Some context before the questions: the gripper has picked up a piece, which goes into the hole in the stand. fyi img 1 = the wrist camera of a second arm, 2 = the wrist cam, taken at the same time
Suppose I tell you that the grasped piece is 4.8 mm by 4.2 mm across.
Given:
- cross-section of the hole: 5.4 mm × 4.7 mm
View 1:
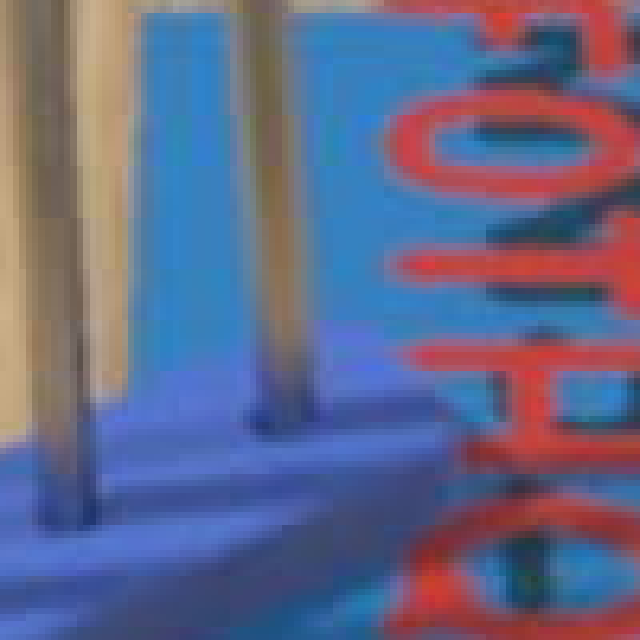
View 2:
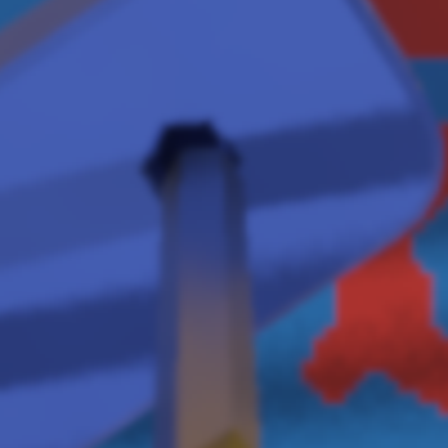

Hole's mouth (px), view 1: (279, 417)
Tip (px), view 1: (288, 421)
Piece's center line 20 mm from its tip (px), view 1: (274, 233)
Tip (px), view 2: (203, 182)
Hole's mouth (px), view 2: (190, 164)
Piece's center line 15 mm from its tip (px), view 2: (204, 288)
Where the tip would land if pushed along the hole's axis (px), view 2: (202, 180)
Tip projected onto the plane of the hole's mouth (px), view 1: (288, 424)
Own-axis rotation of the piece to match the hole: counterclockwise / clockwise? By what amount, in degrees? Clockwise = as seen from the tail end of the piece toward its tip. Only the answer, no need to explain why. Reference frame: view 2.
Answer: 0°
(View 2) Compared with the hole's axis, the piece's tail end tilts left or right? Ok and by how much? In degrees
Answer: 3° left
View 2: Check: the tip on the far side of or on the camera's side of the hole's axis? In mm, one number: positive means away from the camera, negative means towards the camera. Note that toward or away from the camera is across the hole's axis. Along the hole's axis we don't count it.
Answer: 1
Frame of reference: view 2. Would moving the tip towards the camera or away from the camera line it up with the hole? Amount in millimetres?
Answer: 1 mm towards
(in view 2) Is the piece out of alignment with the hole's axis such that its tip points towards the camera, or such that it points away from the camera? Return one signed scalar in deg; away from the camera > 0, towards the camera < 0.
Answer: -1
